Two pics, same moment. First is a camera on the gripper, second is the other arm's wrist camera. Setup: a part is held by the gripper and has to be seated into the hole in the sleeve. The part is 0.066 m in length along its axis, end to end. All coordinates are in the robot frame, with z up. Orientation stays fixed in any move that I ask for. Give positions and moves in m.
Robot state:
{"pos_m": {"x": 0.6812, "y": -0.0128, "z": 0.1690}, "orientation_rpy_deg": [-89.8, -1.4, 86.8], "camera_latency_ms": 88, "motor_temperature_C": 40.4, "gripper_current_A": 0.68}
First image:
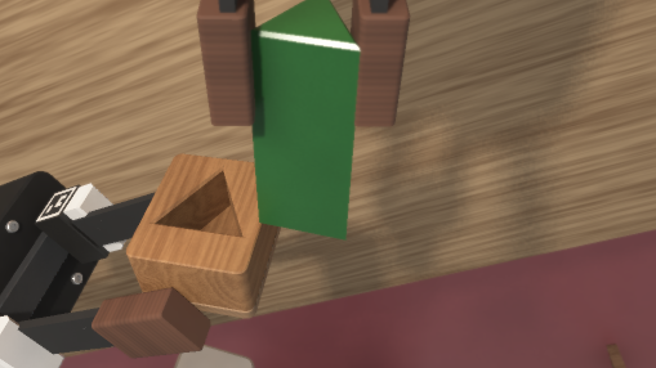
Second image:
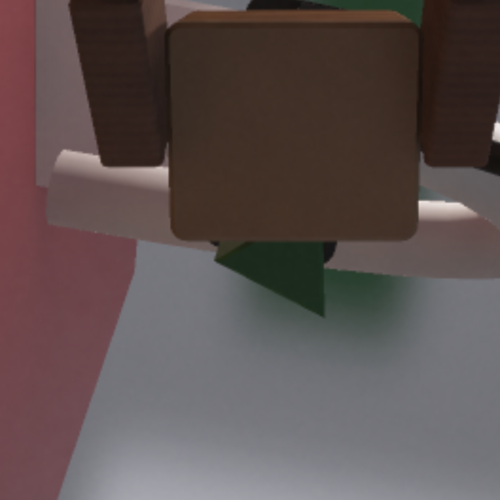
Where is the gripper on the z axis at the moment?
0.1690
